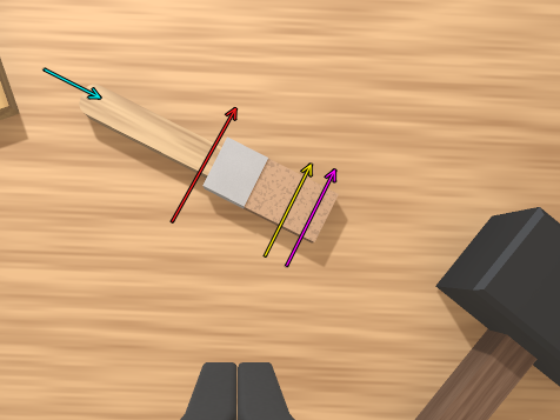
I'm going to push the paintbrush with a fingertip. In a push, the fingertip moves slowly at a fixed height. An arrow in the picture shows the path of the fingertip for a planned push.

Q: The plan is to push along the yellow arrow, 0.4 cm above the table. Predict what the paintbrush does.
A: It slides, and turns counterclockwise by about 30° (seen from above).

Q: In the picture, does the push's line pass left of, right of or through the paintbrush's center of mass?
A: Right of it

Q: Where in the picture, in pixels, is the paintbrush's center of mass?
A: (217, 164)

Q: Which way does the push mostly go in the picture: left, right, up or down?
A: up

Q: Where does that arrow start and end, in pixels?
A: From (265, 255) to (310, 165)
